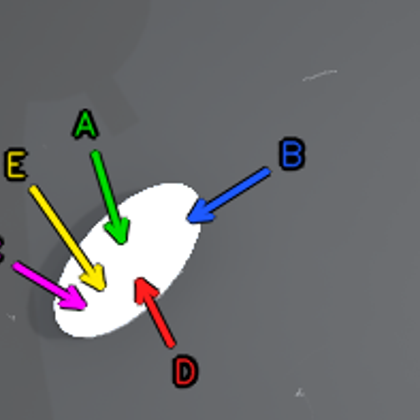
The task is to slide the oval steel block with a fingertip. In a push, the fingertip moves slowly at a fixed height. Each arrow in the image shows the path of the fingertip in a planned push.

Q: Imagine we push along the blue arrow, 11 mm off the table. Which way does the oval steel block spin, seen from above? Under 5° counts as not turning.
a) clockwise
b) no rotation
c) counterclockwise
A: b
